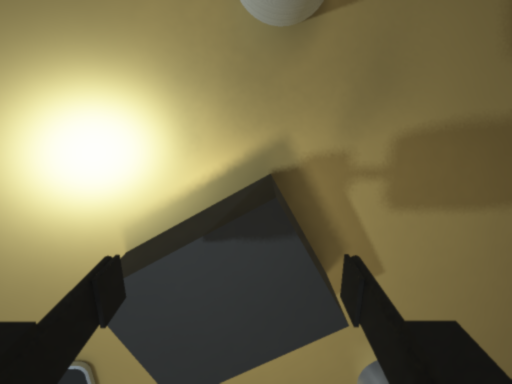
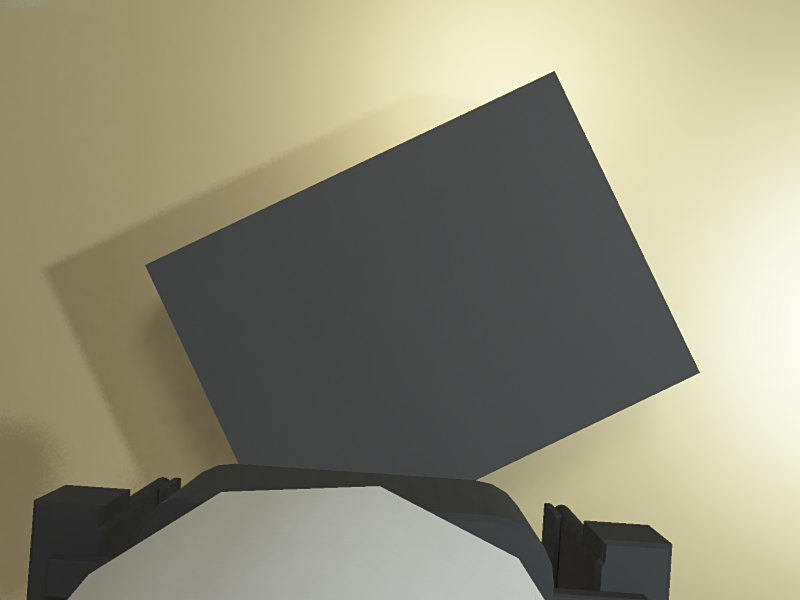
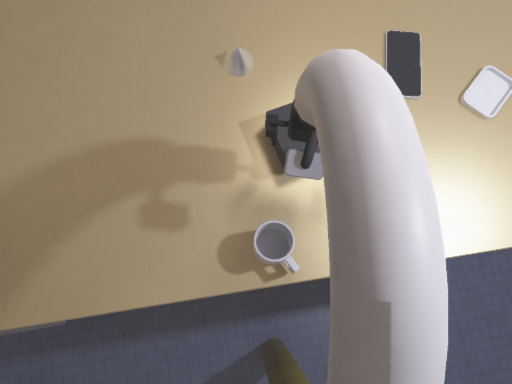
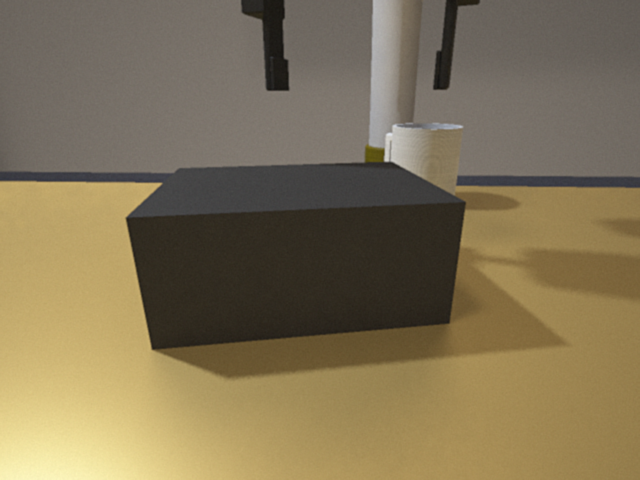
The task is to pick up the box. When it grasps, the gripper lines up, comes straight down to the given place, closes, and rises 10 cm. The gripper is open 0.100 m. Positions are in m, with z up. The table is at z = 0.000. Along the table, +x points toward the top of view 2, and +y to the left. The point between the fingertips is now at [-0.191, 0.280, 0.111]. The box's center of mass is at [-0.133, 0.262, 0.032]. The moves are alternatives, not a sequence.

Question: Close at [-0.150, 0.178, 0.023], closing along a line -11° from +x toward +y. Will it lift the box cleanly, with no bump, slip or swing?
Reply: No

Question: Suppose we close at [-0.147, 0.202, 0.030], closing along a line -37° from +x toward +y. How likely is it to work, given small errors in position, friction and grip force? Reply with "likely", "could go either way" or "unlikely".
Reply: unlikely

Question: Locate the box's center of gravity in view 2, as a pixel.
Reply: [420, 319]

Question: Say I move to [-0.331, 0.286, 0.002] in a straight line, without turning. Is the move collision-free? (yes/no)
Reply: no
